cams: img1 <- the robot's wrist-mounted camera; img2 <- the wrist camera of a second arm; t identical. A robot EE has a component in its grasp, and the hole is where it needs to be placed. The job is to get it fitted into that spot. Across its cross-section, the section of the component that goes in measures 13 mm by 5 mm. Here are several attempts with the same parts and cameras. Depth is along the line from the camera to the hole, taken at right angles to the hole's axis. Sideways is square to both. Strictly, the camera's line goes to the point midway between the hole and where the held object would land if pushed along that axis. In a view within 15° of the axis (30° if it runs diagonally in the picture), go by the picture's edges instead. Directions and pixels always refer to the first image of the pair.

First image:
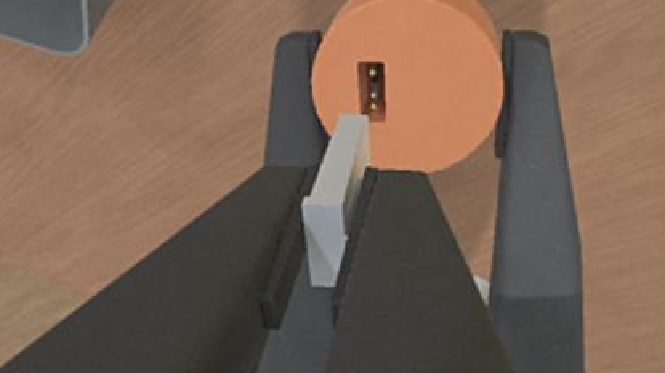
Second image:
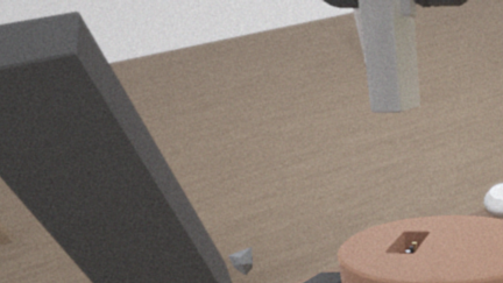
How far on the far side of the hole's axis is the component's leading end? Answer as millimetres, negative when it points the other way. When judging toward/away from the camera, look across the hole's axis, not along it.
0.0
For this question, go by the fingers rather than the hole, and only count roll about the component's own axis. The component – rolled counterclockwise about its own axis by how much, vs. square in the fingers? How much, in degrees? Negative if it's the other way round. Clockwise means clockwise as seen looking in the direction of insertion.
0
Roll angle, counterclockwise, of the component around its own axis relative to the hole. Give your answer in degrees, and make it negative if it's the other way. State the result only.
0
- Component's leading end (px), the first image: (356, 147)
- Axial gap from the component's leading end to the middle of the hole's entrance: 23.2 mm

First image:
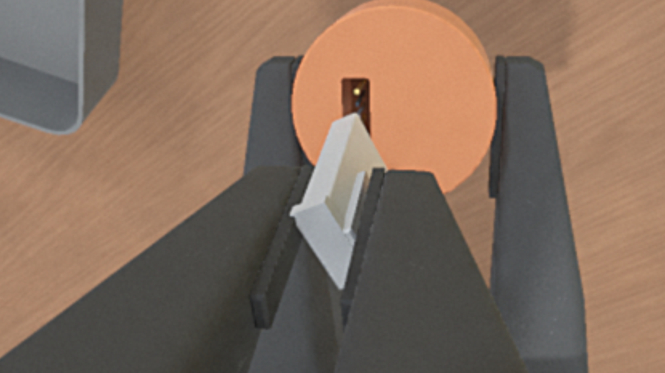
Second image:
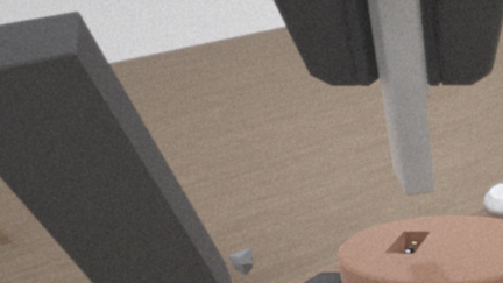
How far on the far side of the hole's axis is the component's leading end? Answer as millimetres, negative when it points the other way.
1.4
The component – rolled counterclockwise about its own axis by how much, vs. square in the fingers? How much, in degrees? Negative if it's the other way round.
25
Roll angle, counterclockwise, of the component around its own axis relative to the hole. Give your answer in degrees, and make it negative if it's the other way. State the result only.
25
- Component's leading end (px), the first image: (361, 147)
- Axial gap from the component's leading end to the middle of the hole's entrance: 12.1 mm

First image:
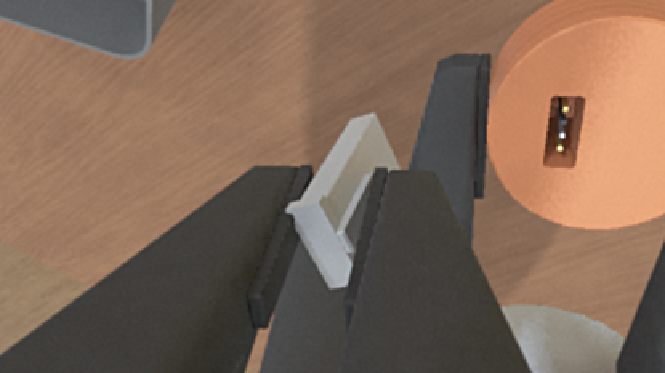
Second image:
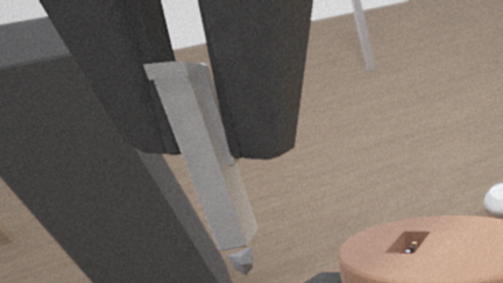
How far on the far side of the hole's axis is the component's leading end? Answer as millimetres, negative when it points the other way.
5.2
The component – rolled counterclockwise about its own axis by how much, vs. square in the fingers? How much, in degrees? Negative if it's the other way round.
22
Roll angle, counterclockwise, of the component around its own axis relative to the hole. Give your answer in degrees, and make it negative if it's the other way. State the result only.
22
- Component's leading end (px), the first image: (377, 147)
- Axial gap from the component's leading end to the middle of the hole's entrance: 0.7 mm
